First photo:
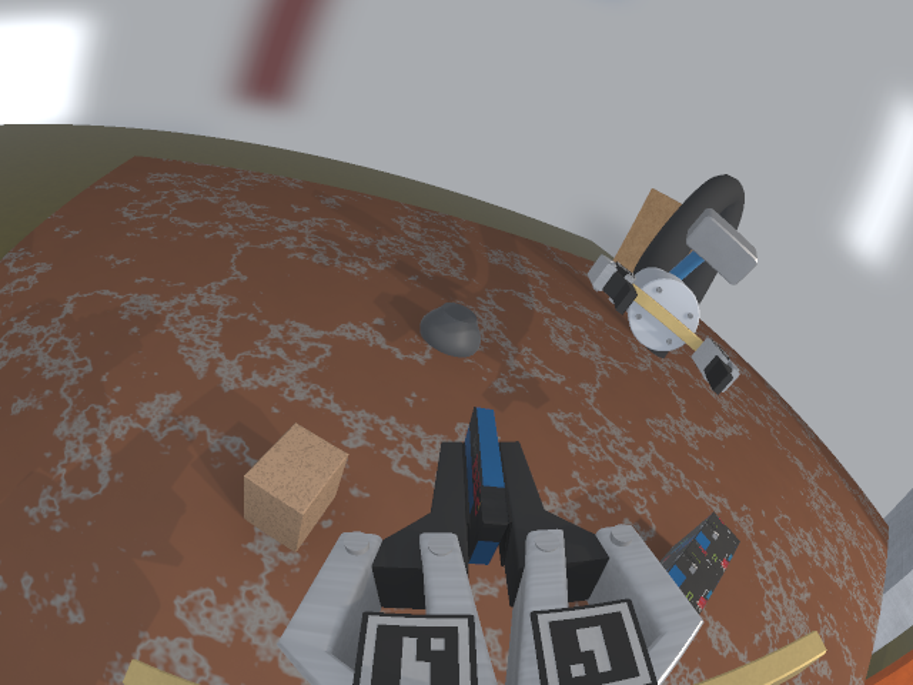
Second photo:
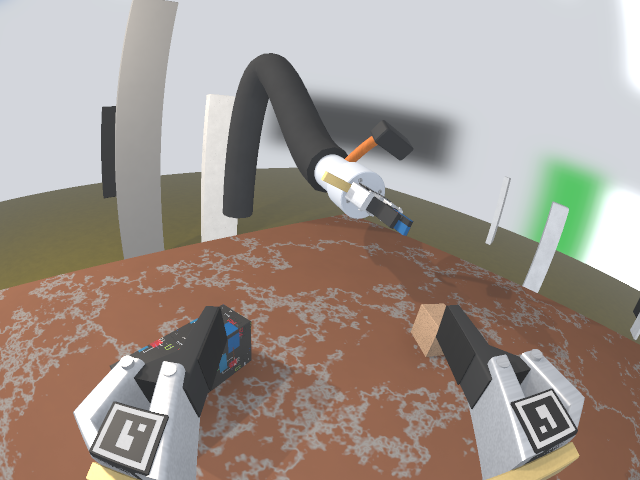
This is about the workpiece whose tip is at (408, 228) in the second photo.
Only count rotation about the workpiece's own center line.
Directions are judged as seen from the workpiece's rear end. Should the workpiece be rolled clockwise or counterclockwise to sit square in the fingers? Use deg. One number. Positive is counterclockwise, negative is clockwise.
10
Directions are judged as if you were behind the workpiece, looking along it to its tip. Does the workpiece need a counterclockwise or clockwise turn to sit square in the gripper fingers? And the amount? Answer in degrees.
10 degrees counterclockwise
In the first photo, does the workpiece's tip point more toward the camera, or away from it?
Away
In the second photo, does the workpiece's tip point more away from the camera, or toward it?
Toward
